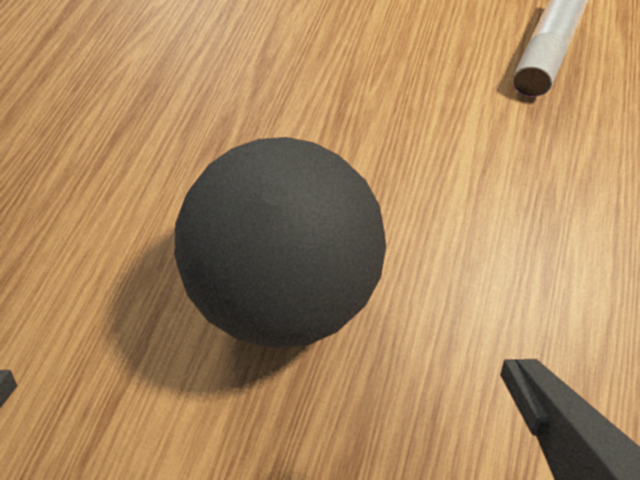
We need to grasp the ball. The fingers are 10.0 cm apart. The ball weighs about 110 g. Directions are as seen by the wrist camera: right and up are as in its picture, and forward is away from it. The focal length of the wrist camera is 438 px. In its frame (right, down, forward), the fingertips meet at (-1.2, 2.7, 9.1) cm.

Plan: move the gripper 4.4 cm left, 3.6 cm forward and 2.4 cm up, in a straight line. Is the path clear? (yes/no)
no

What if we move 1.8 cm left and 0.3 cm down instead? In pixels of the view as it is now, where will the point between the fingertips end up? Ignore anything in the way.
(174, 384)

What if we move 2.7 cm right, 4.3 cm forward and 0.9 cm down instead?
(370, 358)

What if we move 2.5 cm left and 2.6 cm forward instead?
(182, 341)

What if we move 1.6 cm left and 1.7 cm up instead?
(183, 288)

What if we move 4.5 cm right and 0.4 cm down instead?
(477, 390)

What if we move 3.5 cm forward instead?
(278, 334)

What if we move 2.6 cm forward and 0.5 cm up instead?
(274, 323)
